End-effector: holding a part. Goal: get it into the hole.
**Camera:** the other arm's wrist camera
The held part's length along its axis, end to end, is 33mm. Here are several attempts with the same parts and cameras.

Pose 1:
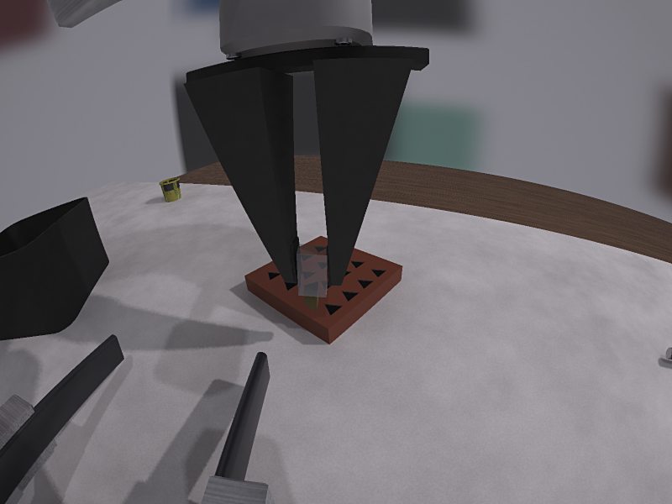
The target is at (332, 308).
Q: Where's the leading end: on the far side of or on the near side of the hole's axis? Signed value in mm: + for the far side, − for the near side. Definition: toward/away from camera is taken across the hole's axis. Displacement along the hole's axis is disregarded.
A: -9.1
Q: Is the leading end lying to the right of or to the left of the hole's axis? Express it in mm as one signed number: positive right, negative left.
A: -9.6
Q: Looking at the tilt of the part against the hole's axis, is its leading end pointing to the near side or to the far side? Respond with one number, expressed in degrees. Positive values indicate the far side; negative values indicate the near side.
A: 4

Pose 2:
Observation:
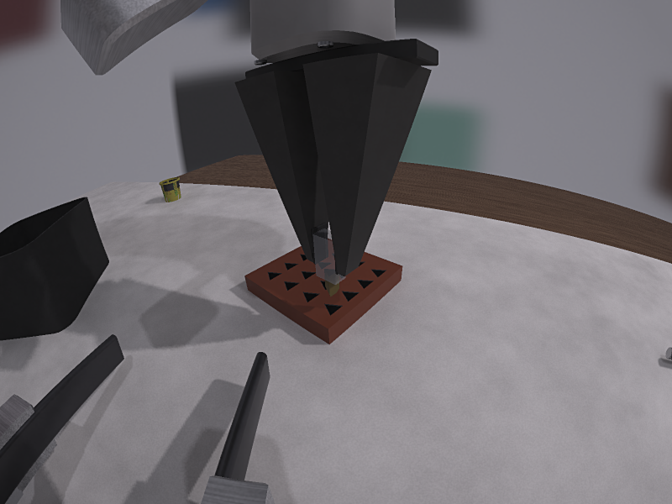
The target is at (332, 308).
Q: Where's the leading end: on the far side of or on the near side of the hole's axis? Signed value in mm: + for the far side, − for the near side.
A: 0.0
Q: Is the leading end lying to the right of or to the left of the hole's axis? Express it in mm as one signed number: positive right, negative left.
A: 0.0
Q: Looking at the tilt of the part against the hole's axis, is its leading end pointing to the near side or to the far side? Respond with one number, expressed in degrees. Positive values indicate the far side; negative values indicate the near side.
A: 0

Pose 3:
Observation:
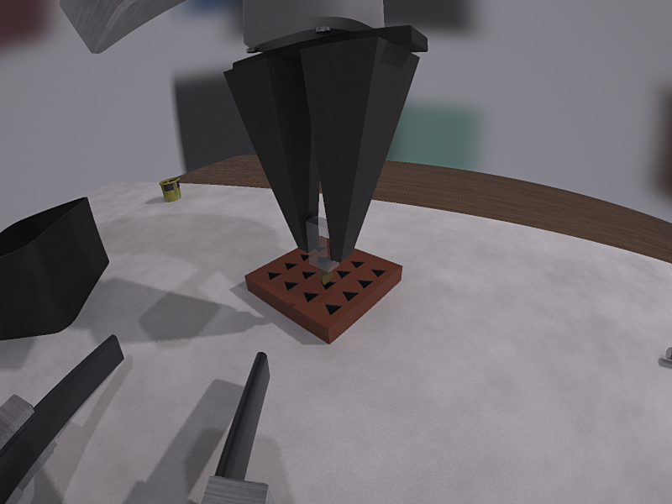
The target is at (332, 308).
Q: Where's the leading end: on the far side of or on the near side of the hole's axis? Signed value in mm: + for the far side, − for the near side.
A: 2.6
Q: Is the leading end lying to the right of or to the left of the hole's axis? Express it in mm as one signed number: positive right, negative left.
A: -3.1
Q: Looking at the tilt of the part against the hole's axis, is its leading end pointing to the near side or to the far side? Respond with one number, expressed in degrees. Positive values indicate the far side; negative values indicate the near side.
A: 1

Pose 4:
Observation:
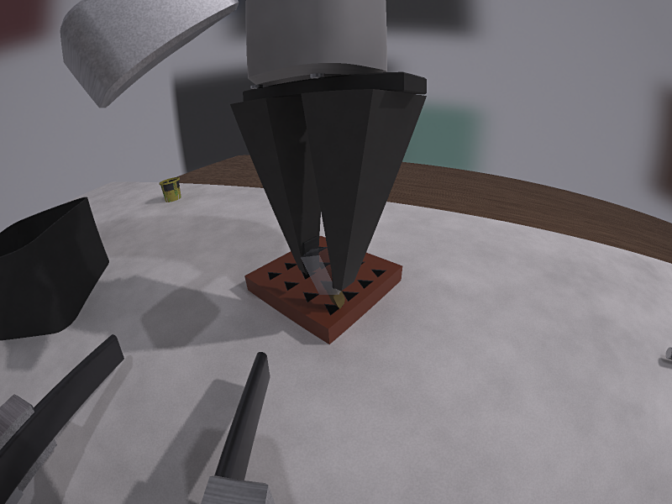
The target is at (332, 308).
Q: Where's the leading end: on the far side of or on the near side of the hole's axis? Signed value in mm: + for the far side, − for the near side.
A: 0.2
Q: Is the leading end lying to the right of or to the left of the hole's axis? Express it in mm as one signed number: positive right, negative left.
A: 4.1
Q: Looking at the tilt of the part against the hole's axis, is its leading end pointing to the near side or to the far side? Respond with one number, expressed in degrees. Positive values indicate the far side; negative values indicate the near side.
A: -8

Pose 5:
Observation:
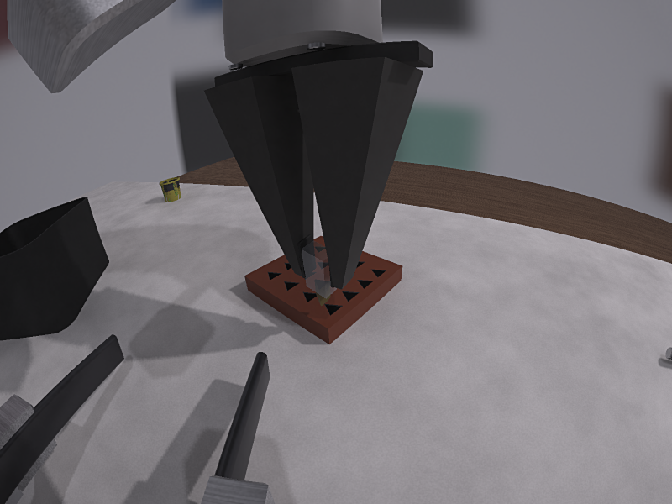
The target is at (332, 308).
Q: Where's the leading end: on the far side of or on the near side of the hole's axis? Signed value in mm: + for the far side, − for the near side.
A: -4.2
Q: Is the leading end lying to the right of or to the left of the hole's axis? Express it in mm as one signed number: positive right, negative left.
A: -4.8
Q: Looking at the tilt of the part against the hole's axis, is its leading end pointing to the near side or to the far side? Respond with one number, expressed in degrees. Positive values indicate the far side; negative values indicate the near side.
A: 10

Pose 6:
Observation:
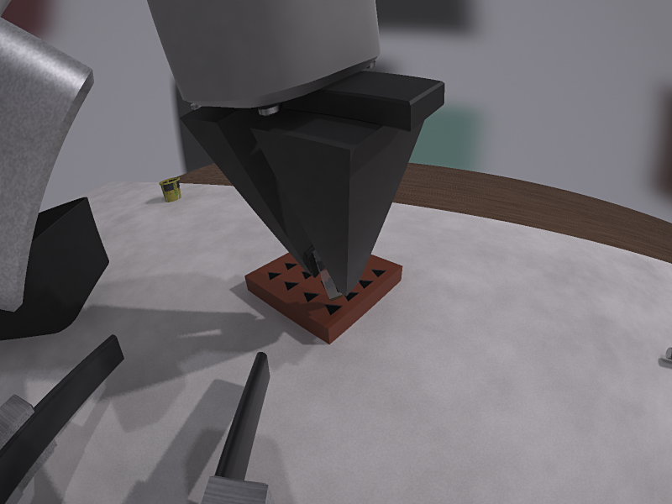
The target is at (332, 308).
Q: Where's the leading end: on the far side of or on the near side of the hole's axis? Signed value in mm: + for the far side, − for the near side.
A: 2.4
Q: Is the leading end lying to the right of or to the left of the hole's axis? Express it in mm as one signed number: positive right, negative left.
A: 2.0
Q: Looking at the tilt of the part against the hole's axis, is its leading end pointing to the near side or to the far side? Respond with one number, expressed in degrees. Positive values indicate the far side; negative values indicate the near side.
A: 20

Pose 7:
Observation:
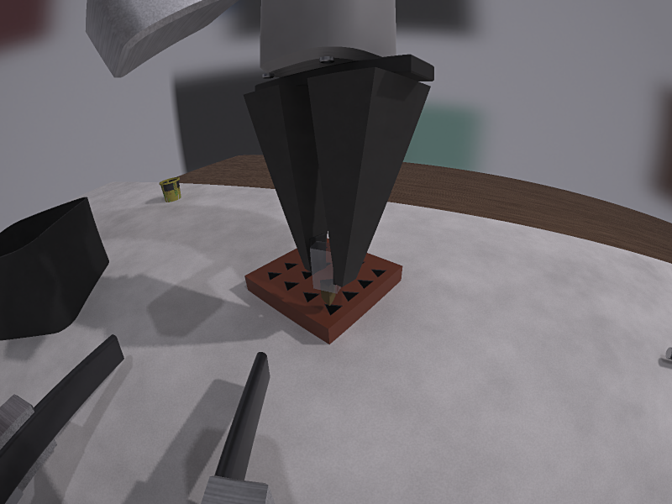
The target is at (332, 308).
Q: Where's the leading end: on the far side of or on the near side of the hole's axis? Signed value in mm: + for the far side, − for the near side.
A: -0.5
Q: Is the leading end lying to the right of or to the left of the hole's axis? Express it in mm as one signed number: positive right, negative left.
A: -1.6
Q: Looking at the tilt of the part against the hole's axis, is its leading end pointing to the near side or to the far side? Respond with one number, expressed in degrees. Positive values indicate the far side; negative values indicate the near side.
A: 0

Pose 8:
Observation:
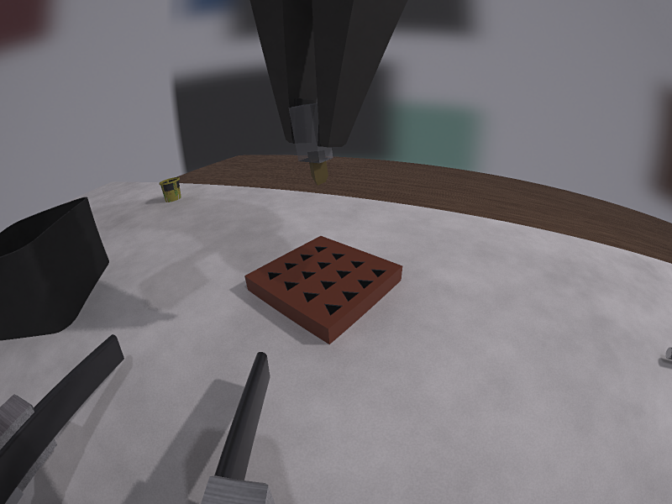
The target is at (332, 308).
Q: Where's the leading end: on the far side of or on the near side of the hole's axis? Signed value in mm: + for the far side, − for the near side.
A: 1.0
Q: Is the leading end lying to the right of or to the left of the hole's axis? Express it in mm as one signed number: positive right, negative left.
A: -2.9
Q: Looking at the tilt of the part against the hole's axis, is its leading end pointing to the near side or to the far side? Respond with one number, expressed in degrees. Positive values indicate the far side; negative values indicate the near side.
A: 3
